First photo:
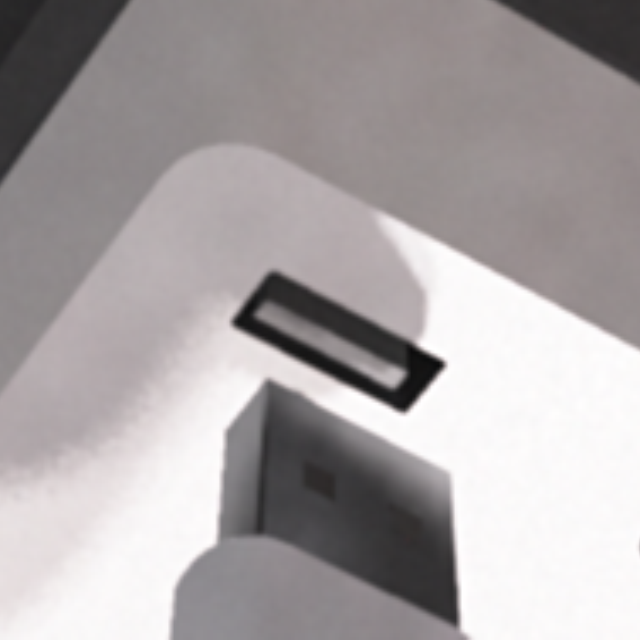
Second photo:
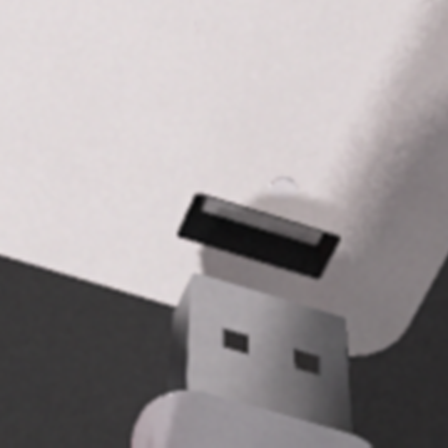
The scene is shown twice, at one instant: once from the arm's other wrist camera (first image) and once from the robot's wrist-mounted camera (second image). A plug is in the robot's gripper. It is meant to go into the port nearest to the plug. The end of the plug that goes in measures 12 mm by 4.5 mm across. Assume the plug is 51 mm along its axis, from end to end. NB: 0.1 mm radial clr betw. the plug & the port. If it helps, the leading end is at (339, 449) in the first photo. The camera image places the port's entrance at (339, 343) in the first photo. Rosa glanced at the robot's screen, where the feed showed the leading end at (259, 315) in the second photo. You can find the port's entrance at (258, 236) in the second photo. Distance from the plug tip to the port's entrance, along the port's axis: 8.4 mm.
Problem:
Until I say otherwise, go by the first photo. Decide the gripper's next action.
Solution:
It's lined up and straight, so slide it straight in.

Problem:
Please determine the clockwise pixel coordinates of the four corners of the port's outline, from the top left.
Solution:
(271, 267), (451, 362), (405, 417), (226, 324)

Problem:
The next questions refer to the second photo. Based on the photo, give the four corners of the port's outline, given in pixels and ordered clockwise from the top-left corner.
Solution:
(195, 190), (342, 236), (319, 280), (174, 236)

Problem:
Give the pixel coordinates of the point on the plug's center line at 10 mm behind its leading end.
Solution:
(260, 423)

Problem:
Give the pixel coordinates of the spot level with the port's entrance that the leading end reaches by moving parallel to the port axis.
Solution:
(258, 236)

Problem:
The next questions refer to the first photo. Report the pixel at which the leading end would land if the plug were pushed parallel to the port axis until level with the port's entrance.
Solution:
(340, 343)
